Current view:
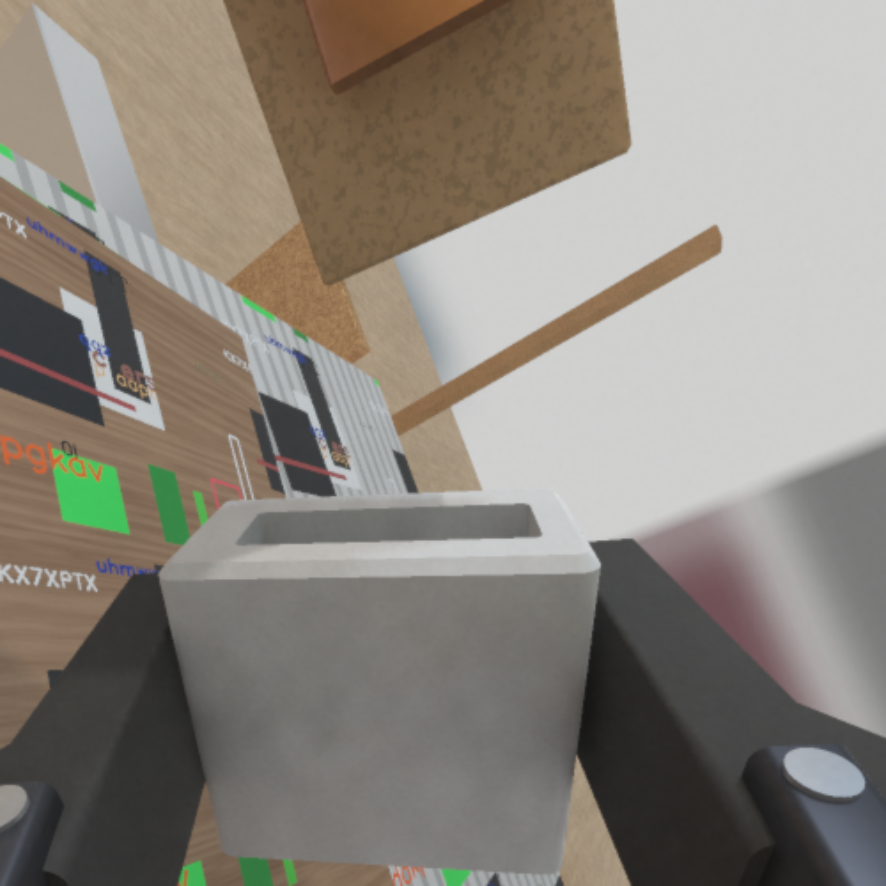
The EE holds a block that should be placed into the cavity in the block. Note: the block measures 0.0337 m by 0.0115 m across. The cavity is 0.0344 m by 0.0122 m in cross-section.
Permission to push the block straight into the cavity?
No. Tilt the block's back end 17 degrees right and 5 degrees to the far side, pivoting on its leading end. Move the block 9.5 mm left and 15.2 mm to the near side. Then slide it straight in.

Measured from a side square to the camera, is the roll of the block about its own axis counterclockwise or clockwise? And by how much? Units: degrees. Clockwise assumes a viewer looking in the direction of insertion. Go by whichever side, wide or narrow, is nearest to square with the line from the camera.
2 degrees counterclockwise

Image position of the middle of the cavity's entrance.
(386,523)

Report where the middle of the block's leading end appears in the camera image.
(464,223)

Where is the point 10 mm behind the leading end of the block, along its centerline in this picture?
(439,121)

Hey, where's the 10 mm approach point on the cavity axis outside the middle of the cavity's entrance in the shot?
(382,437)

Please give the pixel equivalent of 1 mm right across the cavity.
8.4

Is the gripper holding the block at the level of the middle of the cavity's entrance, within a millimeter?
no

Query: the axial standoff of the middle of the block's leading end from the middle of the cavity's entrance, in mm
30.5

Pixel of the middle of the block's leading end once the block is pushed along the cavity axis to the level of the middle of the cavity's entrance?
(461,485)

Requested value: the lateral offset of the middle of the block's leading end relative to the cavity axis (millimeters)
17.9
